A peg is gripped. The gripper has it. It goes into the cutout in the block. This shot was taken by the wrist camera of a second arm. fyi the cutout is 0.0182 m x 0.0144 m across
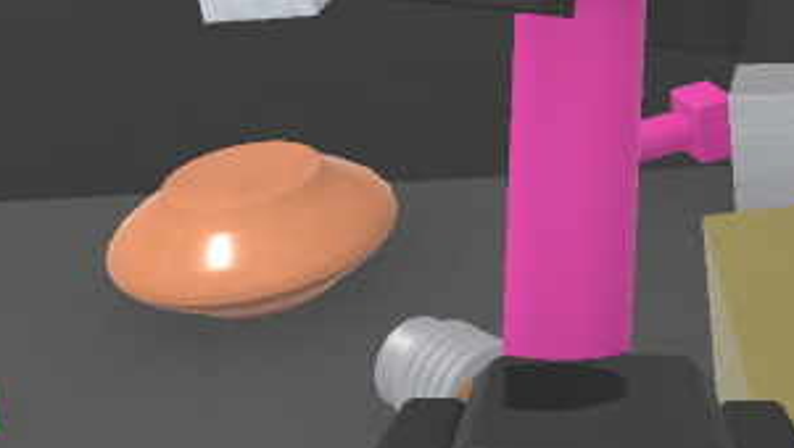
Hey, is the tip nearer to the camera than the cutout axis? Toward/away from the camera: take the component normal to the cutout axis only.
no
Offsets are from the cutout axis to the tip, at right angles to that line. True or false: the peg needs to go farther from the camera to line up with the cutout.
False
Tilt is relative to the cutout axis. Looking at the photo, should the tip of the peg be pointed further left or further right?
It should be pointed further right.
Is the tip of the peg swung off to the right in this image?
No.
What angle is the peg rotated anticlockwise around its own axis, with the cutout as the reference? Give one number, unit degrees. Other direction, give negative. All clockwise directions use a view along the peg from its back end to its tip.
0
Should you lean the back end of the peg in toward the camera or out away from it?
toward
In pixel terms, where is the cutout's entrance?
x=548, y=385
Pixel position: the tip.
x=552, y=341
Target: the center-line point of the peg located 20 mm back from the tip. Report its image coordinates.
x=559, y=164
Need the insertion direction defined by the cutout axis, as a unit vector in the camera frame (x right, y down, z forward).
[-0.01, 0.99, 0.11]
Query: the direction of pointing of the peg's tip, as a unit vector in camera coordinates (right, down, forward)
[-0.04, 1.00, 0.07]
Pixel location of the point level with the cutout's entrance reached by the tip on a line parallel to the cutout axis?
x=551, y=376
